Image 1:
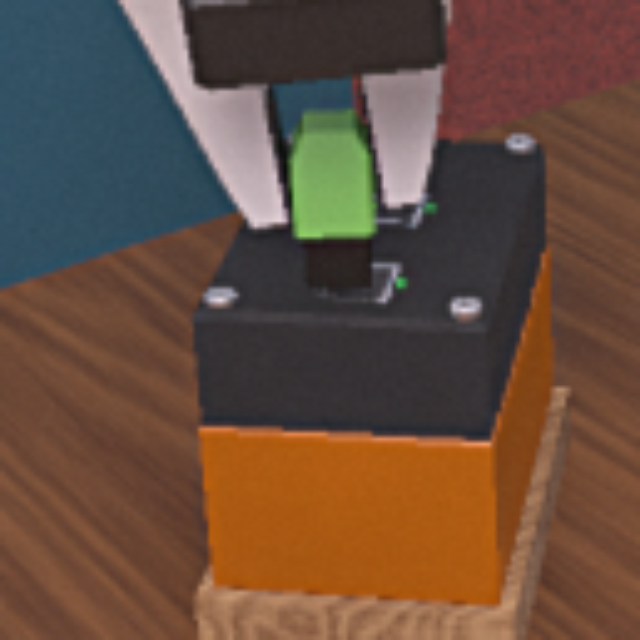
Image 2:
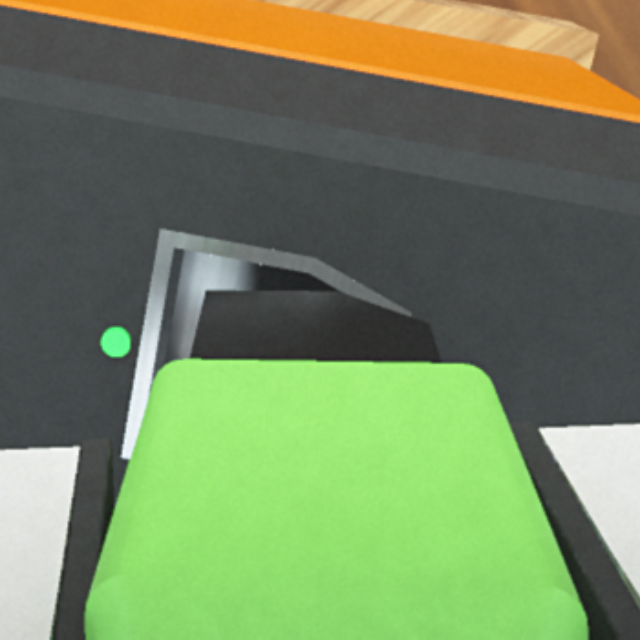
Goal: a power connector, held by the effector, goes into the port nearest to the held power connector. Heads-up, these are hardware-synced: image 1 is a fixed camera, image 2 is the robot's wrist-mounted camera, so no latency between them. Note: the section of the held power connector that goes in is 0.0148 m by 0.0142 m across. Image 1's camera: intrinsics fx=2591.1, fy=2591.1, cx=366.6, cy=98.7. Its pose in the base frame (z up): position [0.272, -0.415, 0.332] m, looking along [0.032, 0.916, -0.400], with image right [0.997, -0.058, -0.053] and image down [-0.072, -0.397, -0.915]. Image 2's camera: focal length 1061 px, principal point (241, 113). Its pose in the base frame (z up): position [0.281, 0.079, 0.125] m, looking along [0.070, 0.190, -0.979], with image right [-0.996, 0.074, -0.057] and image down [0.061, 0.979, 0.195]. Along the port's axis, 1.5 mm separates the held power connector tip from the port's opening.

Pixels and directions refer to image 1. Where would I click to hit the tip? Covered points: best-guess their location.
(339, 276)
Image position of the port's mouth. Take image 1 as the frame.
(354, 282)
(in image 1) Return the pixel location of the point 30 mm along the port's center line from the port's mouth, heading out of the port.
(347, 163)
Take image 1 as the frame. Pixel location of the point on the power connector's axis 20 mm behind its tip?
(334, 197)
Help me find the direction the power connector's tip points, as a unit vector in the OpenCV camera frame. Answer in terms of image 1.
[0.06, 0.91, 0.40]
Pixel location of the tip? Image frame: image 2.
(316, 389)
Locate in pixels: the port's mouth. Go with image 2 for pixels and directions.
(266, 369)
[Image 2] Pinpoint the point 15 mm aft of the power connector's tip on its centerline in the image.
(321, 515)
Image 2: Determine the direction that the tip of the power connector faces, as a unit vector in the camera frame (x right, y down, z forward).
[0.05, -0.20, 0.98]
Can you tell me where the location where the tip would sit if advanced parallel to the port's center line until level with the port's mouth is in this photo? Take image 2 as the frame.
(316, 380)
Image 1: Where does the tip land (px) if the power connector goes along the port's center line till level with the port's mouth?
(340, 281)
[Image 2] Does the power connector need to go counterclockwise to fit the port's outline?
No
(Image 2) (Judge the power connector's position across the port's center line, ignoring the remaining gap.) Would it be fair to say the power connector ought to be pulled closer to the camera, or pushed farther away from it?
pulled
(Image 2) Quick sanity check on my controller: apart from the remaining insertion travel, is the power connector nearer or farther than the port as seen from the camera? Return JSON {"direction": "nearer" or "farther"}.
{"direction": "farther"}
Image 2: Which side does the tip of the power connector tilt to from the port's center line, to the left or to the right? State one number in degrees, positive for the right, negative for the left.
0
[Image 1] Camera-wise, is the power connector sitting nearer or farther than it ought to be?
farther
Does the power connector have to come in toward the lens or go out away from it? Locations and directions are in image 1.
in
